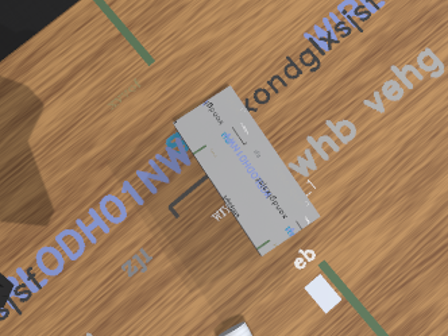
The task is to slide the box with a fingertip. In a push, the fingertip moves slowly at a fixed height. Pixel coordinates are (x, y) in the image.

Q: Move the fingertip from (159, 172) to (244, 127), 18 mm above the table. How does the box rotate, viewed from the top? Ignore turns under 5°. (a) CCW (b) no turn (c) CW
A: c
